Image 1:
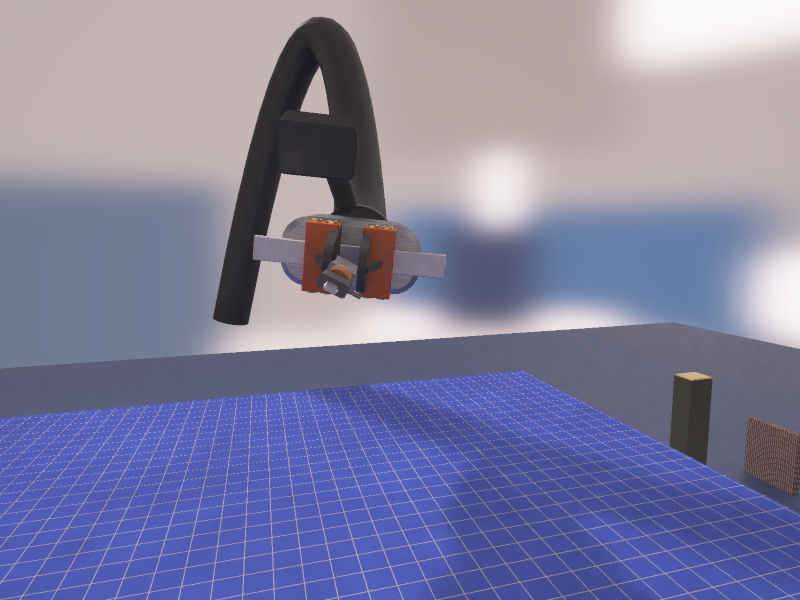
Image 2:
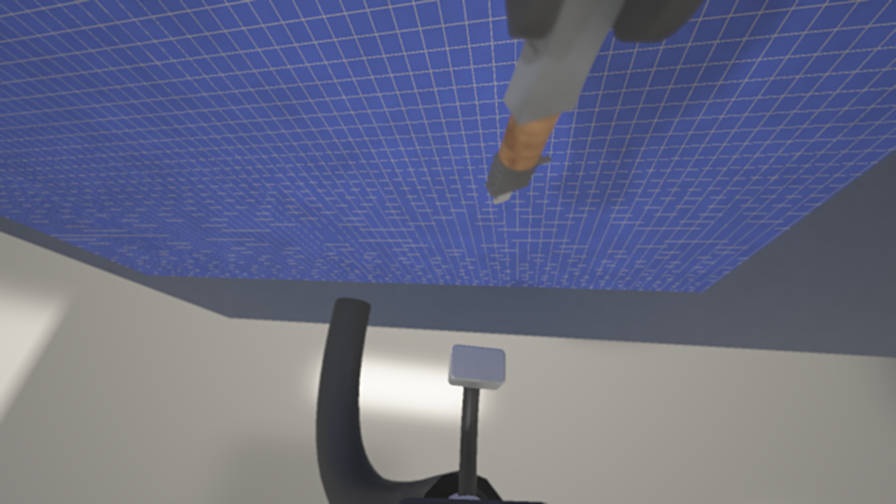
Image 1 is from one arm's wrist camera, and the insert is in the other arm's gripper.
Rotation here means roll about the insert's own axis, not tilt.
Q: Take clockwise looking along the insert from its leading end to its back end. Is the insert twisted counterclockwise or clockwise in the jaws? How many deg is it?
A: 22.3° clockwise
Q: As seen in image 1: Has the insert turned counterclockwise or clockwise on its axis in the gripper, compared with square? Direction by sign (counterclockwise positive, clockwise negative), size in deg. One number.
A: -22.3
